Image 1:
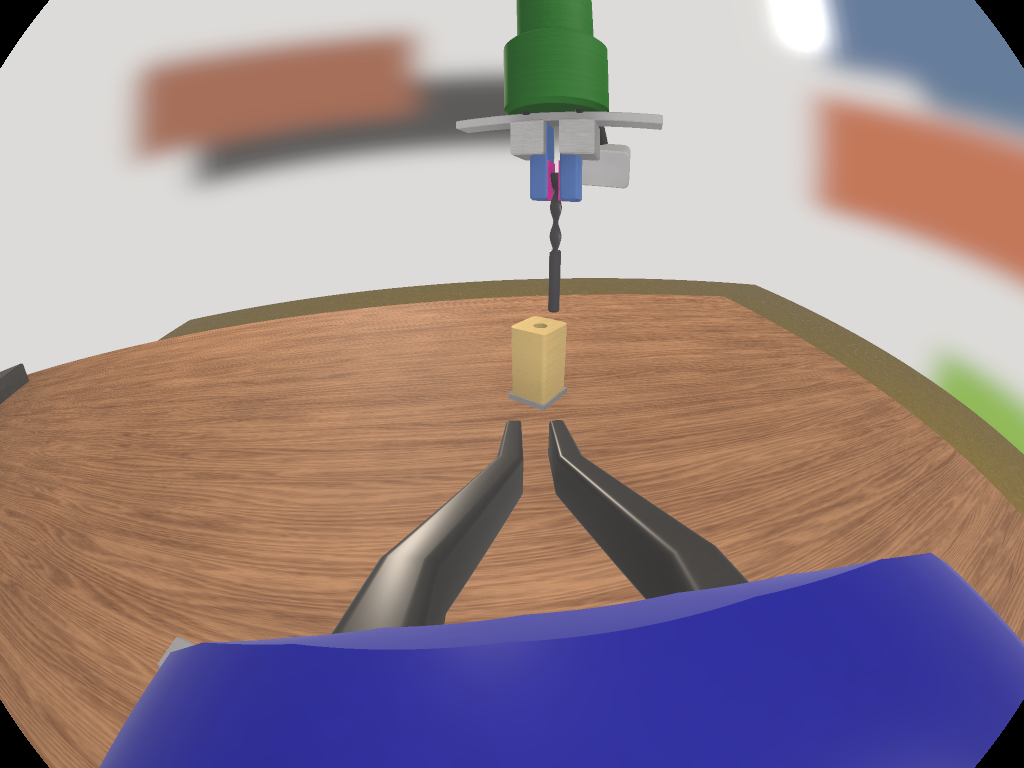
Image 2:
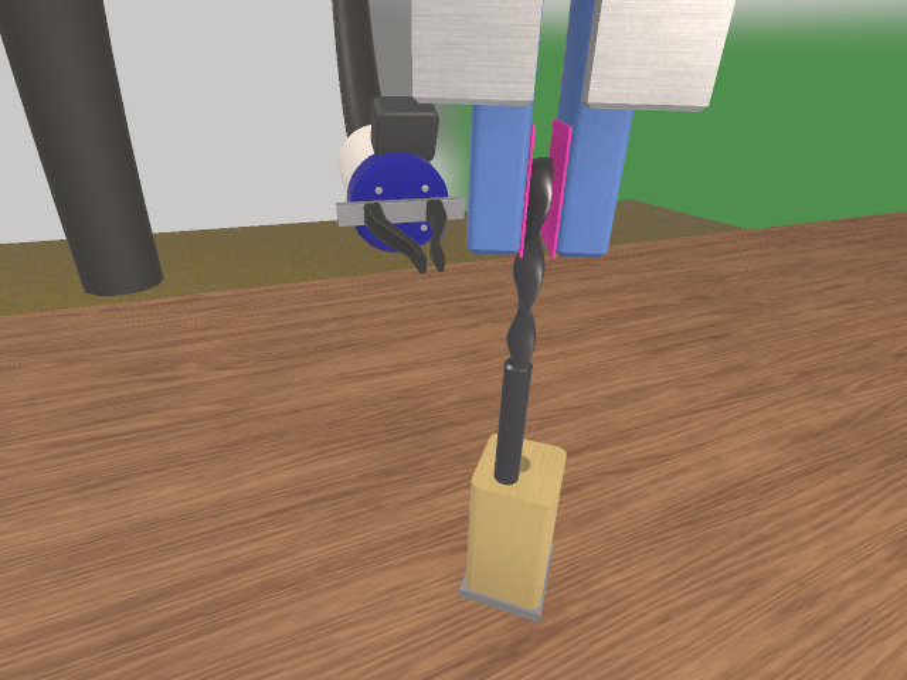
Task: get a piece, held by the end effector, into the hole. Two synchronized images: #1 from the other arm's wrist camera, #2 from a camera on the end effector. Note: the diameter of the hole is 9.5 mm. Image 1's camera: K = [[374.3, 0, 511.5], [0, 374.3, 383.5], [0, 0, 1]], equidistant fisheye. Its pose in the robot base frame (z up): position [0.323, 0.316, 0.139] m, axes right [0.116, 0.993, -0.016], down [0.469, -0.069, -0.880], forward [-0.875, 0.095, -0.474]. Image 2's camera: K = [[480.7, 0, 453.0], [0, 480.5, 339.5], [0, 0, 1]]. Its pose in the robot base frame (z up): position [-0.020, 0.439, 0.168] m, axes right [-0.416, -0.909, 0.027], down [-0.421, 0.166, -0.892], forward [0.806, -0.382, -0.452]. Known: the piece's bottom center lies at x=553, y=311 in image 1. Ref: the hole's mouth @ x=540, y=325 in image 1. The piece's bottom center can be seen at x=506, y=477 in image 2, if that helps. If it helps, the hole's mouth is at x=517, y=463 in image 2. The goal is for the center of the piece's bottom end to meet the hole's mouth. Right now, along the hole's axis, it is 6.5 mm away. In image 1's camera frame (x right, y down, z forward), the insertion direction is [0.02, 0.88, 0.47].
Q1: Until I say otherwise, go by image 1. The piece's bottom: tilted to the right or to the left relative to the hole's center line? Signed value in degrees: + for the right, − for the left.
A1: 0
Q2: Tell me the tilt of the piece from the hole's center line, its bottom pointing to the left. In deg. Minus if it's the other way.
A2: 0
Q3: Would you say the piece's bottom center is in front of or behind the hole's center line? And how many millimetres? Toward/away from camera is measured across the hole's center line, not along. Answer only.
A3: behind, 13 mm
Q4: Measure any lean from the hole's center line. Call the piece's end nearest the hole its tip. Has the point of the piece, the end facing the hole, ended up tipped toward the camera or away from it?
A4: Toward the camera
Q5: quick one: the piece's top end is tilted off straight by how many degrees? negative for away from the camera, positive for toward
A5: -2°
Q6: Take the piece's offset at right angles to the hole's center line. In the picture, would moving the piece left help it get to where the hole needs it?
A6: Yes
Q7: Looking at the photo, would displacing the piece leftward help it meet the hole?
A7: Yes
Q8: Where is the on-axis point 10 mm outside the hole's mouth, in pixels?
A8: x=540, y=311
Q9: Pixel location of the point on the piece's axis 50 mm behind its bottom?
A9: x=555, y=239
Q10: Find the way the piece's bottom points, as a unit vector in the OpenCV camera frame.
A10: [0.00, 0.90, 0.44]
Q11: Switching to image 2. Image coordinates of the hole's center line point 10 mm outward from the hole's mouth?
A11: x=519, y=440
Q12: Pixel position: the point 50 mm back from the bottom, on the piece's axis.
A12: x=521, y=339
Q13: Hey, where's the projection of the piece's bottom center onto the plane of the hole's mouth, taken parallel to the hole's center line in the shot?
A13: x=504, y=493
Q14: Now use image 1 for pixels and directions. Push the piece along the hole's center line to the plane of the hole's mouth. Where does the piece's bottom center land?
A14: x=553, y=320
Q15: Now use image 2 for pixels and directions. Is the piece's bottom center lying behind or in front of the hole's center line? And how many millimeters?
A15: in front, 15 mm
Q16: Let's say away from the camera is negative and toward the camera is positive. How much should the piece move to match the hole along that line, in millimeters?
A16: -15 mm
